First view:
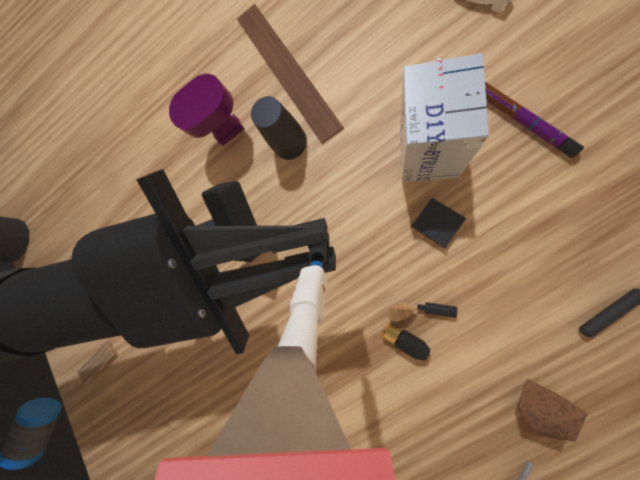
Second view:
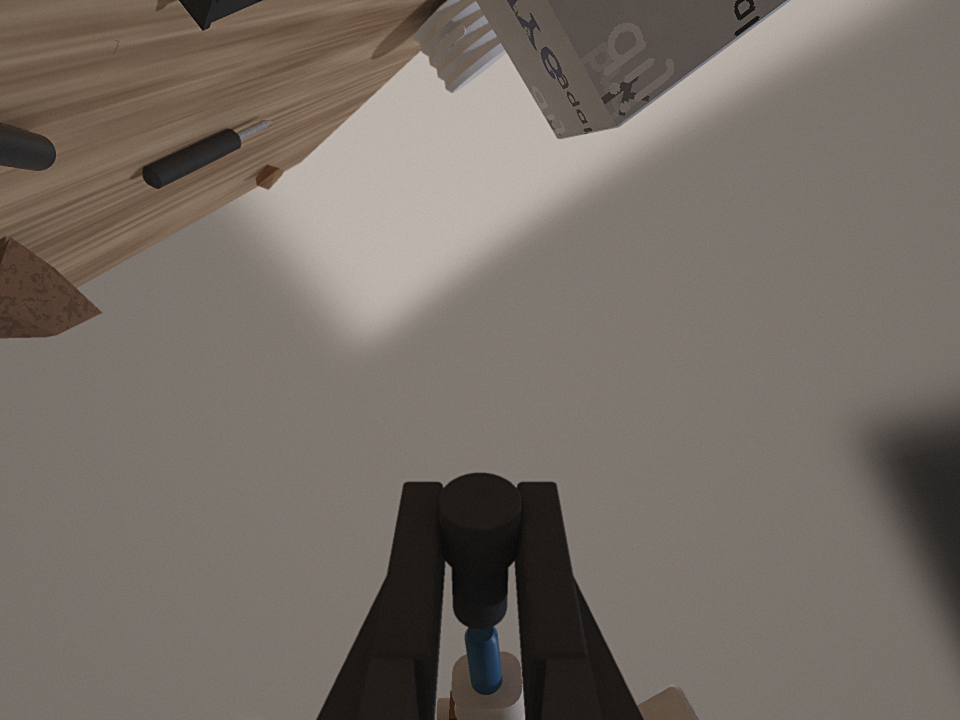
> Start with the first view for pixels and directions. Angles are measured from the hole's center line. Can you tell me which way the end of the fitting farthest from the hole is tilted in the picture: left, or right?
Left

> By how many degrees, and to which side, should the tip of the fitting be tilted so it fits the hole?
4° to the left

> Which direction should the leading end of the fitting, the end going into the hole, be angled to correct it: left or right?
left

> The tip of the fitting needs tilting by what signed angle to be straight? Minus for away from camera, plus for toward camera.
+4°
